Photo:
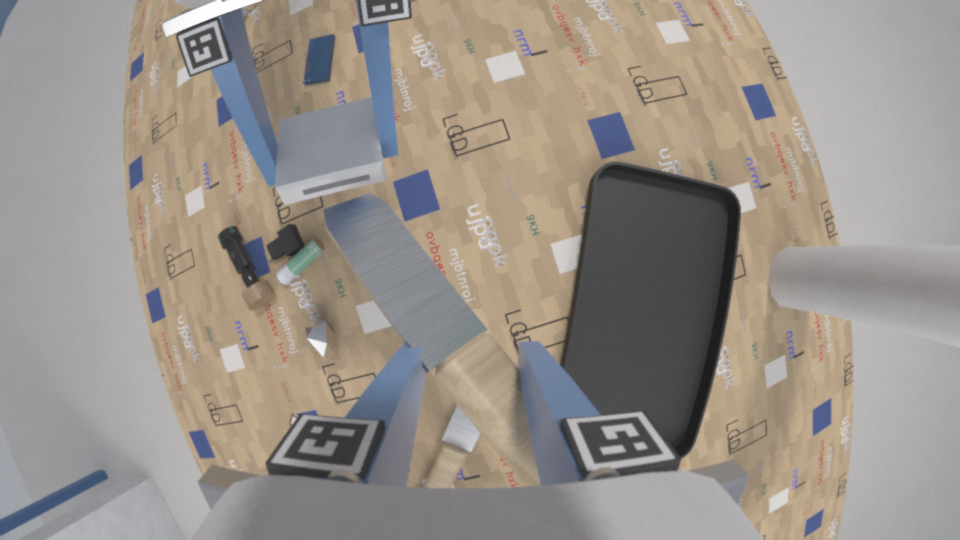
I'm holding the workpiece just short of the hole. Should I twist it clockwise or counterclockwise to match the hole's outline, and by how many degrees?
Counterclockwise, 22 degrees.

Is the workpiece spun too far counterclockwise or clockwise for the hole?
Clockwise

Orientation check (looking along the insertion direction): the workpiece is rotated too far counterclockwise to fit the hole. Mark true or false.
False

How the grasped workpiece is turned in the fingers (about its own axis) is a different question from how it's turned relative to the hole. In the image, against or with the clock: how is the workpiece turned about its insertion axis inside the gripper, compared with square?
with the clock

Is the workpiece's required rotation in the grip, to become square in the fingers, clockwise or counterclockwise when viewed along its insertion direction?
Counterclockwise

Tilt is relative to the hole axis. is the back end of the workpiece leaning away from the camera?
yes

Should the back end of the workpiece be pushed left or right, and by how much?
Left, 24°

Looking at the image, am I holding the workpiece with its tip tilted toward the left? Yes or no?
Yes

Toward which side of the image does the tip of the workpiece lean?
Left

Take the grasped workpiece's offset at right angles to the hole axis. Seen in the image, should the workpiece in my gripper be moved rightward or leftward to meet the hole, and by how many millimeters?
Leftward, 3.8 mm

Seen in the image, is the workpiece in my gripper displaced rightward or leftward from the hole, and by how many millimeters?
Rightward, 3.8 mm

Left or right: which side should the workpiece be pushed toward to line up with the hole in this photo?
left

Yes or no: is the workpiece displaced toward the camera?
Yes
